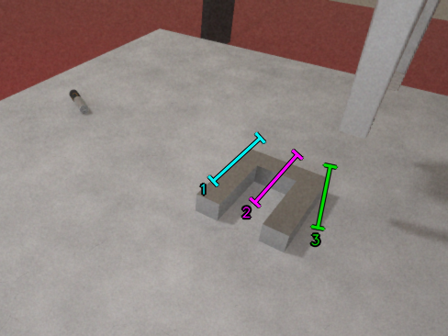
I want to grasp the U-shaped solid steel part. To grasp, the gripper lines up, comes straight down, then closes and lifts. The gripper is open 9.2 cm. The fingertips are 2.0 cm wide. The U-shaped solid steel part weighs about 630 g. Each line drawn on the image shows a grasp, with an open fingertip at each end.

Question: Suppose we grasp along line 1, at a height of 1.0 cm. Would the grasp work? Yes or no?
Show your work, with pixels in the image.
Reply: Open fingertips: (213, 181) and (260, 137)
Way in: a finger hits the U-shaped solid steel part at (216, 175).
Answer: No
